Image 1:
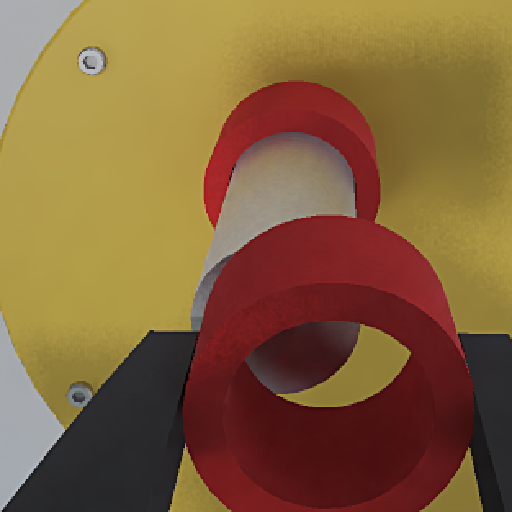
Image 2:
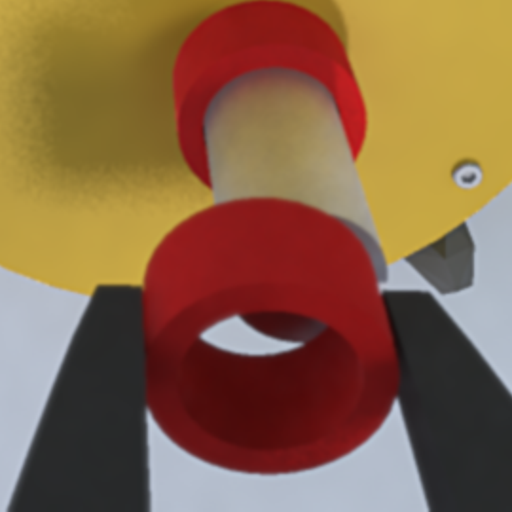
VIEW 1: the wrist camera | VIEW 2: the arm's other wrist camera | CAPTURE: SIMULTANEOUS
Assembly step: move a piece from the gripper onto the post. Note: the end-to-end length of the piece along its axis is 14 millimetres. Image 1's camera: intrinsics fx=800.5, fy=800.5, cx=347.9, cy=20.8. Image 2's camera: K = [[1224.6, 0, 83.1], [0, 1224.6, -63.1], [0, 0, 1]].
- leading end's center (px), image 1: (327, 328)
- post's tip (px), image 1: (275, 320)
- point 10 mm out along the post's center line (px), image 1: (268, 379)
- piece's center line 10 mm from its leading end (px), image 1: (329, 387)
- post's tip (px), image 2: (306, 279)
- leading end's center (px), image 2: (258, 290)
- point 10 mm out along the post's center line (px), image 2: (319, 338)
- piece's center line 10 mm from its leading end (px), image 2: (266, 353)
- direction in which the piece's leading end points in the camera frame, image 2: [0.05, -0.42, 0.91]
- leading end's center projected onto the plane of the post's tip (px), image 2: (256, 280)
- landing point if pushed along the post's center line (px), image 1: (327, 319)
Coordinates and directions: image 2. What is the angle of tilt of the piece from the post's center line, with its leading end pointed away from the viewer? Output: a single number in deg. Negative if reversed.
-1
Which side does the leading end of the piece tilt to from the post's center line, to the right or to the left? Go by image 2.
right
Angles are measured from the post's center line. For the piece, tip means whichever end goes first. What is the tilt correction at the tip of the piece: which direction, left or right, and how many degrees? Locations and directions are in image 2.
Left, 2°
